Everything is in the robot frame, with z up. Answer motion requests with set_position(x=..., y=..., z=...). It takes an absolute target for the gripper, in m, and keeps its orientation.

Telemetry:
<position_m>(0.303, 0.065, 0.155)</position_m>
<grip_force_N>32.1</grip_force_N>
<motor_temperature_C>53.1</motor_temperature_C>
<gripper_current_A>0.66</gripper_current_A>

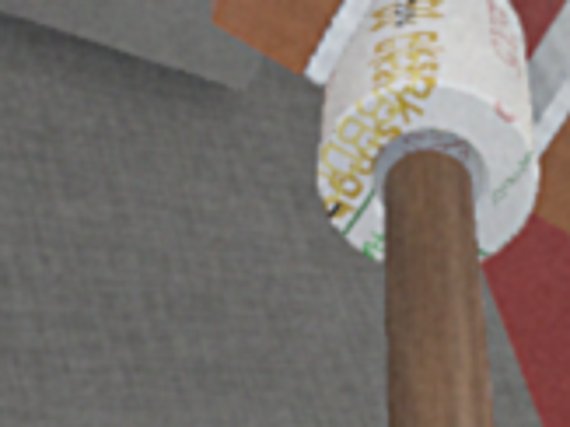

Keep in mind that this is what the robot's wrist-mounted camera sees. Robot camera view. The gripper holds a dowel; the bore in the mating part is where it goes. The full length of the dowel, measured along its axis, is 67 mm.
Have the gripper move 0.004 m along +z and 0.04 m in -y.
set_position(x=0.303, y=0.025, z=0.159)
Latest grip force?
32.1 N
